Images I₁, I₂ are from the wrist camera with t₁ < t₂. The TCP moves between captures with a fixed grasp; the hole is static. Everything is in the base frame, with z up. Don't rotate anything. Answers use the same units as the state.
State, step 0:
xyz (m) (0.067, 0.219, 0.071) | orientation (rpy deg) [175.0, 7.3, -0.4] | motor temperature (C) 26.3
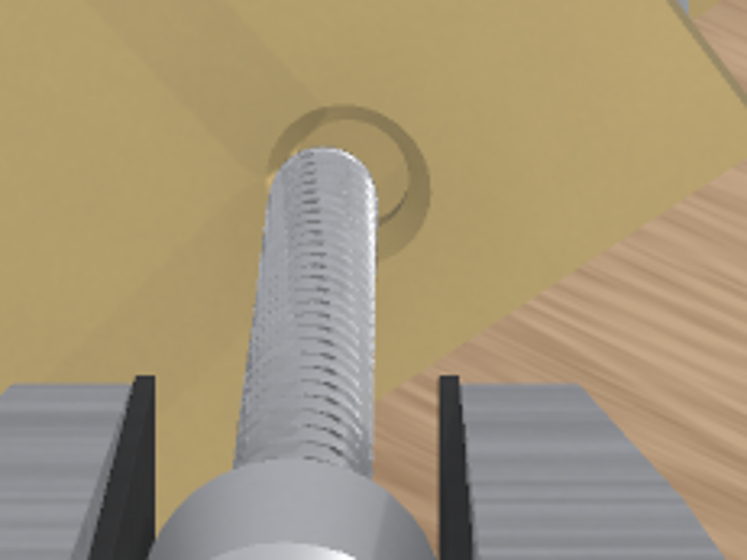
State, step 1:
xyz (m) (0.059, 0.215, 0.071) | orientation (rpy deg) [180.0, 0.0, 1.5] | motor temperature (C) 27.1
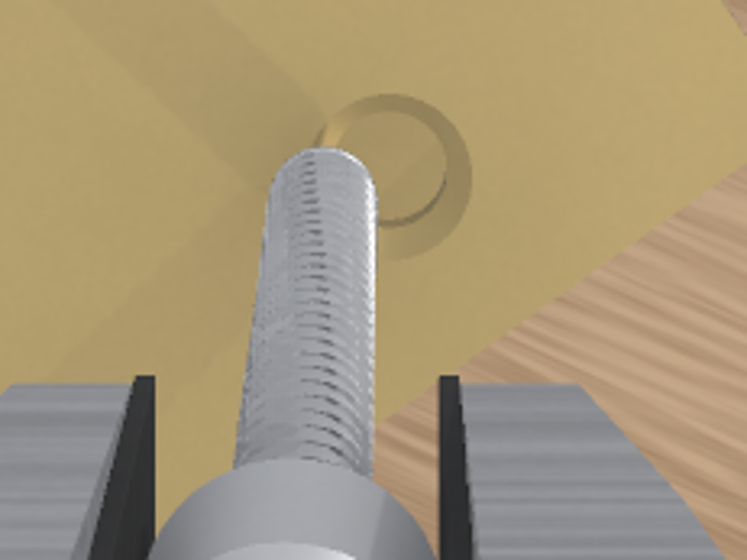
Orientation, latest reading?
[180.0, 0.0, 1.5]

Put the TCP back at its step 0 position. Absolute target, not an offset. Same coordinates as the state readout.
(0.067, 0.219, 0.071)
